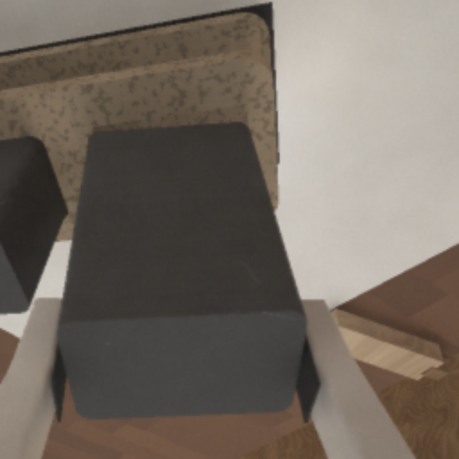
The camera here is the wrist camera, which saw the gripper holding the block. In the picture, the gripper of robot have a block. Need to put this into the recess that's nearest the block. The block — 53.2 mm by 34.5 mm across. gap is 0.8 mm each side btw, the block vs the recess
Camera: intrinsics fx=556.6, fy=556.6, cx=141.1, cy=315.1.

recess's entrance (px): (171, 165)
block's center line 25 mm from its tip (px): (172, 215)
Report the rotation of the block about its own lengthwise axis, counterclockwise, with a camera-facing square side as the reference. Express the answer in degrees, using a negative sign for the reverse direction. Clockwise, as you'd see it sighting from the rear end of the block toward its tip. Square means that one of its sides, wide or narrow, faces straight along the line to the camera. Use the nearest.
-1
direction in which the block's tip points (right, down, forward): [0.01, -0.69, 0.72]
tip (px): (170, 174)
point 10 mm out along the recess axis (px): (169, 180)
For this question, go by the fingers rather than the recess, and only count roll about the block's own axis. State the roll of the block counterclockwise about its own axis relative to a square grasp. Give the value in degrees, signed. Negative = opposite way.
+4
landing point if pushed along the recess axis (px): (171, 165)
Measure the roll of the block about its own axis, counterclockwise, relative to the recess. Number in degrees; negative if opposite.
-8
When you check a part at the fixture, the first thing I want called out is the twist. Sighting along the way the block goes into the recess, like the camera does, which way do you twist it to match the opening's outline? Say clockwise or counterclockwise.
counterclockwise
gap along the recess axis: 6 mm
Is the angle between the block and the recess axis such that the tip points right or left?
left
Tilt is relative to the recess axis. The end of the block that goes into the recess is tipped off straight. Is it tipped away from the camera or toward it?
away
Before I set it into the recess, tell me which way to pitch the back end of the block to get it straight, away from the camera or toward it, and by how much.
Away from the camera by 3°
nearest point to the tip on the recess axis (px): (170, 175)
